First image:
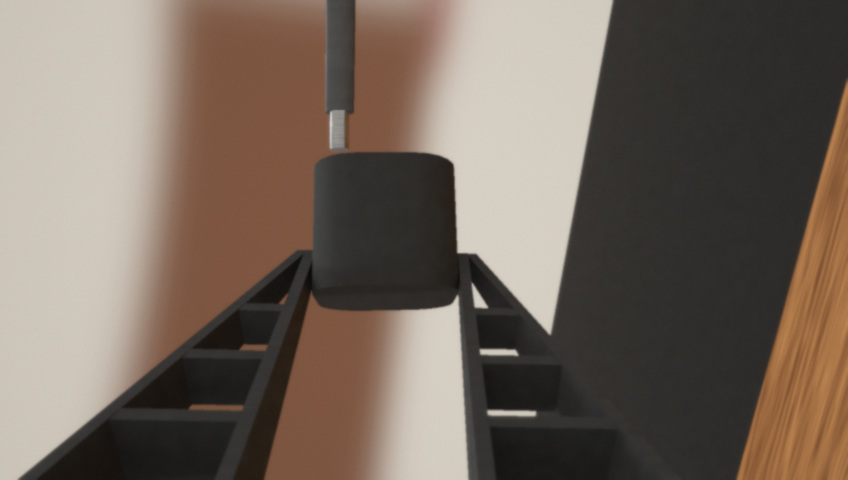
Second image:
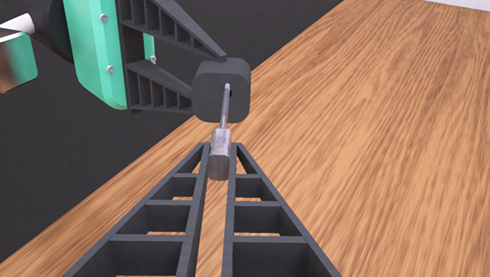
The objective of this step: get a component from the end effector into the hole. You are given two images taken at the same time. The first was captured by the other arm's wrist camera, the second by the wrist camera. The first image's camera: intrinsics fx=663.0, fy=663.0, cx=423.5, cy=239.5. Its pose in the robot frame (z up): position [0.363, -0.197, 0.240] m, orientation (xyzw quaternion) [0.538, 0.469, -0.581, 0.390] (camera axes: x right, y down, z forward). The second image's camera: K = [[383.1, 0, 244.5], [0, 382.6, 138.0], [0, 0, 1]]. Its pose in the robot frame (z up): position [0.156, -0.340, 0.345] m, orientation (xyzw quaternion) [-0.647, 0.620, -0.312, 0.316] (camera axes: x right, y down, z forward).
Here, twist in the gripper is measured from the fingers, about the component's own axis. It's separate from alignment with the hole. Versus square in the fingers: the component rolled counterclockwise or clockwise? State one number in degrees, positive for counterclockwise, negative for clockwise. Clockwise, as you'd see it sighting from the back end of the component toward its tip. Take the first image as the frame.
0
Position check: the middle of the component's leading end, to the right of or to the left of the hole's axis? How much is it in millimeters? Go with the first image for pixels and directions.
Left, 6.5 mm
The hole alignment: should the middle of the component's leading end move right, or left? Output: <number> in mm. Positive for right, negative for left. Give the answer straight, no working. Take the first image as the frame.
6.5
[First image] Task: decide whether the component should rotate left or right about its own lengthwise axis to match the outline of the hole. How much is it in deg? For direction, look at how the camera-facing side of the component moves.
0°
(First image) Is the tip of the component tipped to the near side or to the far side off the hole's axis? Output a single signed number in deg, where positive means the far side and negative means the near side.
-2
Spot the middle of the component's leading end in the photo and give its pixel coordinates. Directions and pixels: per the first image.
(339, 149)
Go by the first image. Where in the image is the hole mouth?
(370, 186)
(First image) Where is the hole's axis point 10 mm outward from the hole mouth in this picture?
(370, 141)
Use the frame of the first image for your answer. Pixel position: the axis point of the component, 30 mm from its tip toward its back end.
(340, 25)
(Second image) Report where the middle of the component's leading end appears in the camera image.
(227, 87)
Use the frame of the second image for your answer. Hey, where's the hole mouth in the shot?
(229, 93)
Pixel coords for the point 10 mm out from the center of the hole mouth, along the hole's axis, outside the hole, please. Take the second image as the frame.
(227, 101)
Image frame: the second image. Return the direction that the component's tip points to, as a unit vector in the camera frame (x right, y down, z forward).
[0.00, -0.49, 0.87]
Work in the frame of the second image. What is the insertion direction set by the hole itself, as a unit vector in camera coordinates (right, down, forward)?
[0.04, -0.49, 0.87]
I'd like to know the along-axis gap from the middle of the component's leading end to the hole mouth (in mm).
8.0 mm
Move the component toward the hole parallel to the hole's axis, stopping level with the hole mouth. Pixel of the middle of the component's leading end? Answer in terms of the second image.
(228, 80)
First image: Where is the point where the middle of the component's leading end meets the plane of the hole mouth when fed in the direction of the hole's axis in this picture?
(338, 186)
